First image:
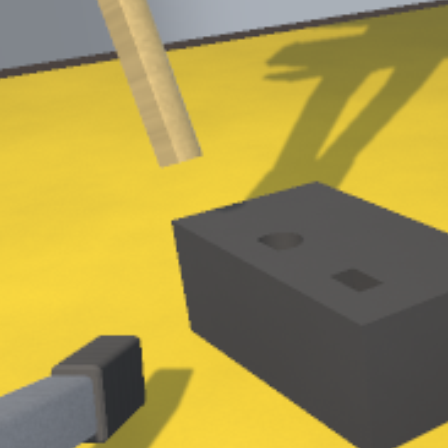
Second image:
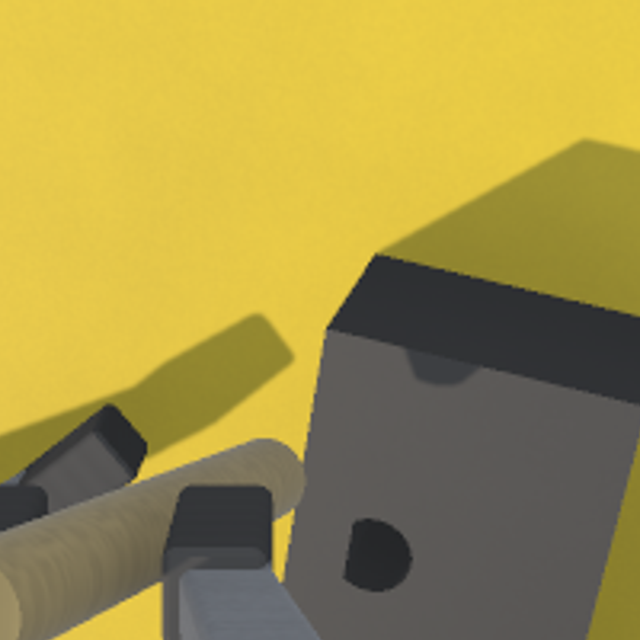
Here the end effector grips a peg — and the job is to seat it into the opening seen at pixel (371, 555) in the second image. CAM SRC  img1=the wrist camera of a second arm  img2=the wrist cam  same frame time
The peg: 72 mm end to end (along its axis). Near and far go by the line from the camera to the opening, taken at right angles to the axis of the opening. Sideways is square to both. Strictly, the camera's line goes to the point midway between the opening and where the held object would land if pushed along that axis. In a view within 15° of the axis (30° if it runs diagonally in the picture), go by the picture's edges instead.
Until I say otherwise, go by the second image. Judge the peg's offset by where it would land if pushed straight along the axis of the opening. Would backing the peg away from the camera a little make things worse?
No
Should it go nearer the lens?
No
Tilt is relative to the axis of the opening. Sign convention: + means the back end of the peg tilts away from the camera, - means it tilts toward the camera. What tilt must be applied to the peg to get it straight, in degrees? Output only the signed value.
+16.1
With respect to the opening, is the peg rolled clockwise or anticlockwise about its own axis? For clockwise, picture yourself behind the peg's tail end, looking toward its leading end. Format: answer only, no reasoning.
Anticlockwise
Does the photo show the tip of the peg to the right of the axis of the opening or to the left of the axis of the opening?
Left
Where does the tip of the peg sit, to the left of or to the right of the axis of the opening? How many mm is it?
Left, 13 mm
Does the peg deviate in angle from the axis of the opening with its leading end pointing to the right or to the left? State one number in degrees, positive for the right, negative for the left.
8.5
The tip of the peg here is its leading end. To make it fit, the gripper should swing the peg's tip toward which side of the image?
Left
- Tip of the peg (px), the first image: (180, 162)
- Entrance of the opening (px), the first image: (279, 241)
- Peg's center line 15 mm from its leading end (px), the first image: (149, 78)
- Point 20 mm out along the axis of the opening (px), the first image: (265, 132)
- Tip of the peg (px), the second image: (265, 479)
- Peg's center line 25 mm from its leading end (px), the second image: (187, 514)
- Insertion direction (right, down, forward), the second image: [0.24, -0.42, 0.87]
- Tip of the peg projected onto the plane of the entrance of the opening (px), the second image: (300, 422)
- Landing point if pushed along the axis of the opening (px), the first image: (193, 236)
